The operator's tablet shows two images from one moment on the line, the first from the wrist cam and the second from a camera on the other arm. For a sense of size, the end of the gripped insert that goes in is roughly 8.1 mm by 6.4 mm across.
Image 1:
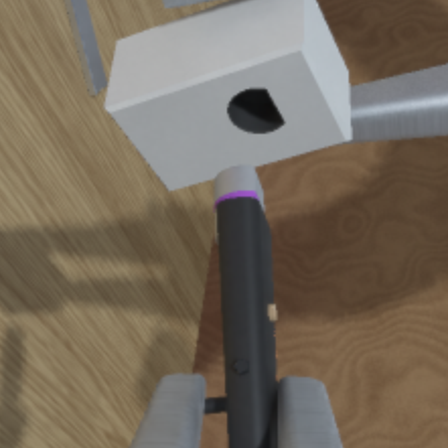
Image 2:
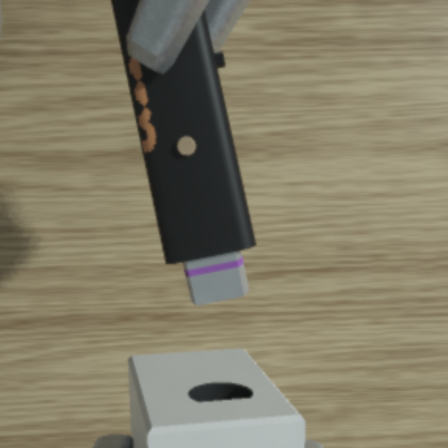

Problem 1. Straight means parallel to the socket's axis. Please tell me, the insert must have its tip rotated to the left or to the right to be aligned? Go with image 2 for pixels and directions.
To the left.
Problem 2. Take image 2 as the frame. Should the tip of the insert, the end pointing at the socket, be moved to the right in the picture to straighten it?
No
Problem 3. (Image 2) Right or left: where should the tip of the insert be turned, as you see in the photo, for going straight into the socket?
left
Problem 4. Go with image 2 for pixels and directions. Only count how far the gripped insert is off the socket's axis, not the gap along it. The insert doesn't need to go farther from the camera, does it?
No, it doesn't.
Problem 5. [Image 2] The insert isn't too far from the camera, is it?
Yes, it is.
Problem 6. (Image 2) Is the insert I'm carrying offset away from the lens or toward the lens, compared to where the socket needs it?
It's offset away from the lens.
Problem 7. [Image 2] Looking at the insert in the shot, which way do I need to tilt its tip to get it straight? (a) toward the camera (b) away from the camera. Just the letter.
a
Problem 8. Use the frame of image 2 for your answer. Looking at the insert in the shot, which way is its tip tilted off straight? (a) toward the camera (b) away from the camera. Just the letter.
b
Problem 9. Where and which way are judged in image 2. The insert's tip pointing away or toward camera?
away
